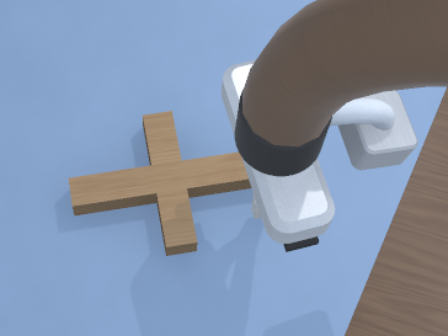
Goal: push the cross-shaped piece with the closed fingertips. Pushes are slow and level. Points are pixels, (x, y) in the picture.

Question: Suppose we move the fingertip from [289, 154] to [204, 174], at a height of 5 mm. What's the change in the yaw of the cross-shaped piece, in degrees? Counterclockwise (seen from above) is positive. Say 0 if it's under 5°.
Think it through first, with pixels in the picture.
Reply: In the picture, it goes mostly left.
The center of mass is at [169, 181].
The push's line passes through the center of mass.
Pushing left, through the center of mass, slides it with almost no turn.
Answer: 0
